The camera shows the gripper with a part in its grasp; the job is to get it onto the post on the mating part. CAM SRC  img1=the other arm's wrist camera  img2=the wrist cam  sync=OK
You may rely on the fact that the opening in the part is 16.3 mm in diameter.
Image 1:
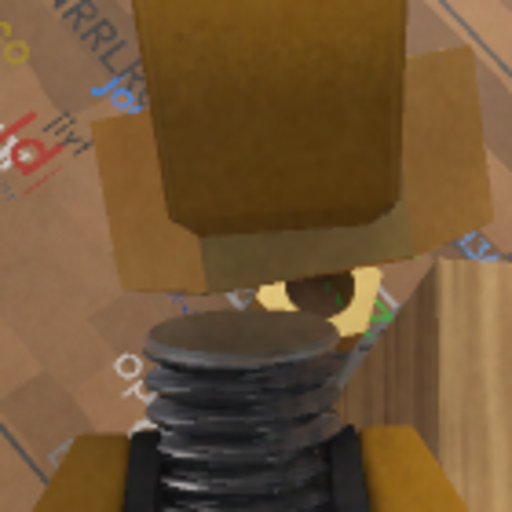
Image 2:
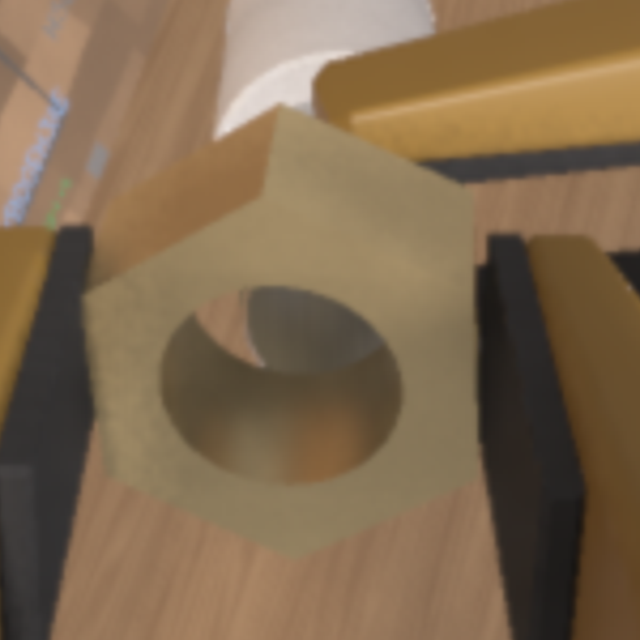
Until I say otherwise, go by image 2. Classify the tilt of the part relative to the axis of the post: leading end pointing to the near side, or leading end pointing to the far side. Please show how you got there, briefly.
If it were straight, the part would be seen about 23° from end-on
It's seen about 32° from end-on
Its rear end leans 32 - 23 = 9° to the far side, so its leading end points to the near side
Answer: near side

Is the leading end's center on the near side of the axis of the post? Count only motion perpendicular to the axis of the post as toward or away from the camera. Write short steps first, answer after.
Image 2: leading end at (295, 282), post at (342, 316)
Image 1: leading end at (304, 258), post at (240, 329)
Let g be the gap along the axis, d the offset away from image 2's camera, and s the offset to the right in image 2
s ≈ -3.4 mm
In image 2 it looks -2.6 mm out along the axis: 0.41 g + 0.91 d + 0.03 s = -2.6
In image 1 it looks 5.5 mm out along the axis: 0.97 g + 0.01 d - 0.24 s = 5.5
Solving: g = 4.9 mm, d = -4.9 mm
Answer: yes

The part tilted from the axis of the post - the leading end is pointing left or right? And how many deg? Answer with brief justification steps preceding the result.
Leading end at (295, 282)
10 mm back along its center line: (283, 358)
If it were straight, that would be at (294, 339)
The difference has a component of 11.7 px left
At about 14.78 px/mm, that's 11.7 / 14.78 = 0.8 mm
Its rear end leans asin(0.8 / 10) = 5° that way, so its leading end points right
Answer: right, 5 degrees
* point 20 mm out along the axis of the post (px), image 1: (235, 67)
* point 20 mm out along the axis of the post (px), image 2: (348, 440)
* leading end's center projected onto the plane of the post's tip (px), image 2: (295, 256)
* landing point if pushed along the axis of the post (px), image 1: (304, 317)

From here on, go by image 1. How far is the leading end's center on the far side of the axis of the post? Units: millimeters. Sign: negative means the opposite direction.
3.3

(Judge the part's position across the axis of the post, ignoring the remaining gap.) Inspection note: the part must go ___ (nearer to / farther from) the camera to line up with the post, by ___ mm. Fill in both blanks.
Nearer to, 3.3 mm

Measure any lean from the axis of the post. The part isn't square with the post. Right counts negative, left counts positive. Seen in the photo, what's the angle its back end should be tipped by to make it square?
-8°

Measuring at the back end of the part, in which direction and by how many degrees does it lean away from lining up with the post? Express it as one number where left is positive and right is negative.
+8°
